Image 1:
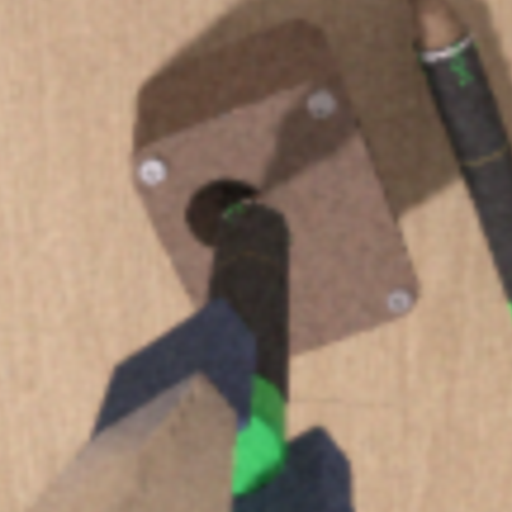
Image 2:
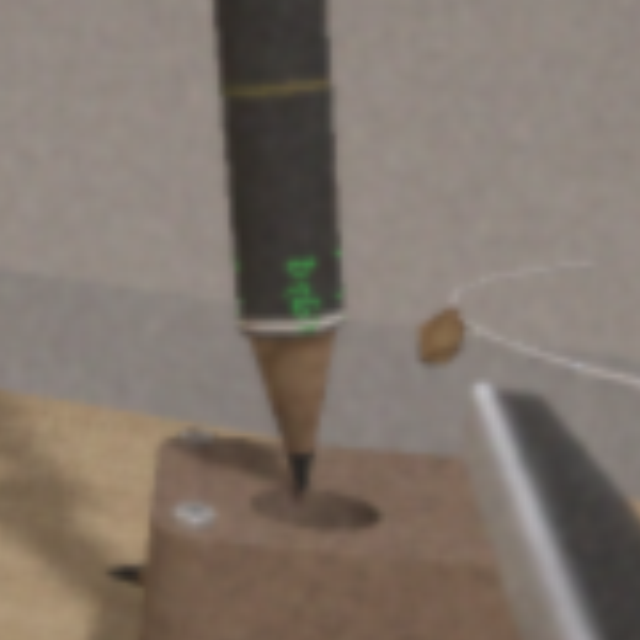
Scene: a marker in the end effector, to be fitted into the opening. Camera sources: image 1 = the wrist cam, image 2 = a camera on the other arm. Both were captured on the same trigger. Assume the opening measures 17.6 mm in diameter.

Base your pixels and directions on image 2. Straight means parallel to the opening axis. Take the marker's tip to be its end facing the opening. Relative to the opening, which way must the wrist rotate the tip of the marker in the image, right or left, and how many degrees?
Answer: Left, 9.8 degrees
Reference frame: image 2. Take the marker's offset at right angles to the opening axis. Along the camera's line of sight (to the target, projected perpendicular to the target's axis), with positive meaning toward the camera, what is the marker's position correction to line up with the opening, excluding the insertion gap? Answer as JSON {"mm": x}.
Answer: {"mm": 7.5}
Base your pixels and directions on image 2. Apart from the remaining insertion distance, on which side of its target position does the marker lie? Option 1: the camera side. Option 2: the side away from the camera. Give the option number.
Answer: 2
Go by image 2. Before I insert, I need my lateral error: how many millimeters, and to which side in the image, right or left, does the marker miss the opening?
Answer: 2.1 mm, left
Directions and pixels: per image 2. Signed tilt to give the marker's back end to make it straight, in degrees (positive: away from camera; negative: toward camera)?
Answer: +2.4°
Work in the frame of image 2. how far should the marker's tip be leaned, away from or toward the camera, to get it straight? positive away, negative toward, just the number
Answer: -2.4°
